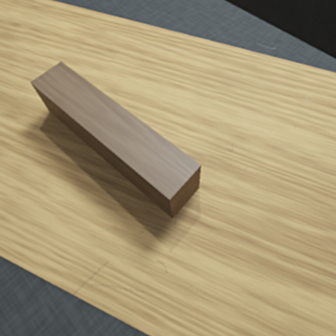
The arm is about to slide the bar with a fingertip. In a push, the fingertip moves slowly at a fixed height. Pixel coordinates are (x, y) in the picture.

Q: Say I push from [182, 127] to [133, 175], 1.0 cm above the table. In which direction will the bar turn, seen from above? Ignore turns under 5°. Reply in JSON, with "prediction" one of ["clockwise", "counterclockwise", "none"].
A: {"prediction": "clockwise"}
